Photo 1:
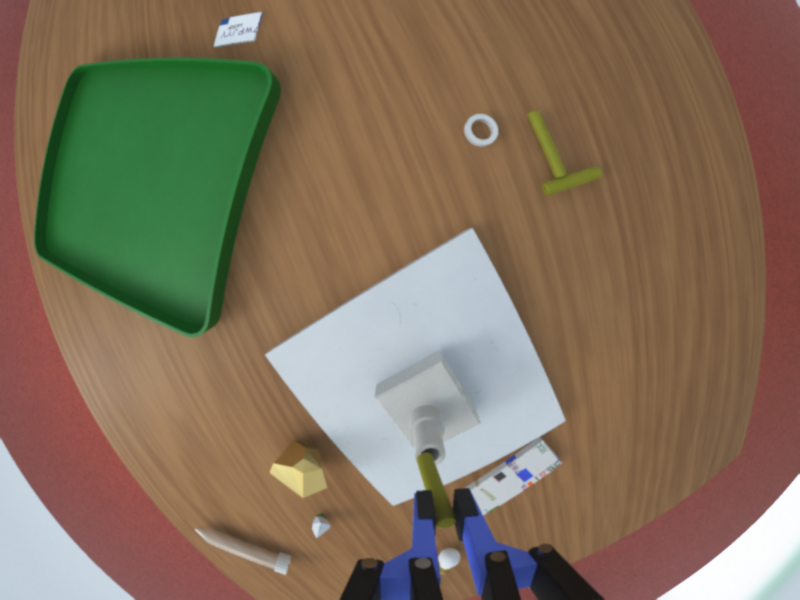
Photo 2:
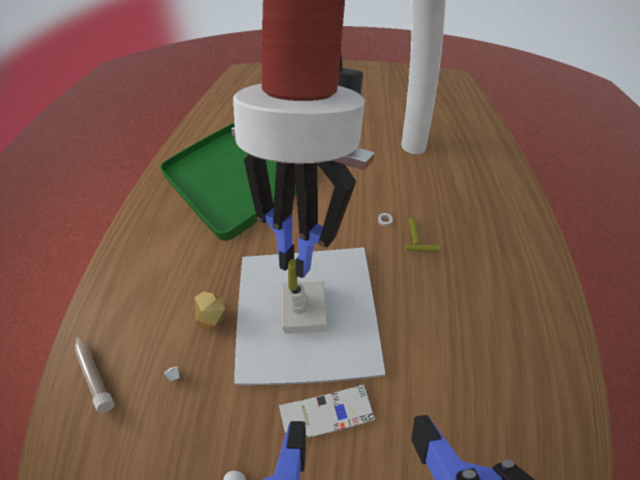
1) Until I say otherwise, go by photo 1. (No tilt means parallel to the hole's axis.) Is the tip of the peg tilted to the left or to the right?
The tip is tilted to the left.
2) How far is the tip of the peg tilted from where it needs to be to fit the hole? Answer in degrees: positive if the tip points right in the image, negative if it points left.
-8.4°
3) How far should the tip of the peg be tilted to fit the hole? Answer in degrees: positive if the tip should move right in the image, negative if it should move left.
+8.4°
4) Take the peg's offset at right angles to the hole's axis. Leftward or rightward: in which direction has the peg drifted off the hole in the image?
Leftward
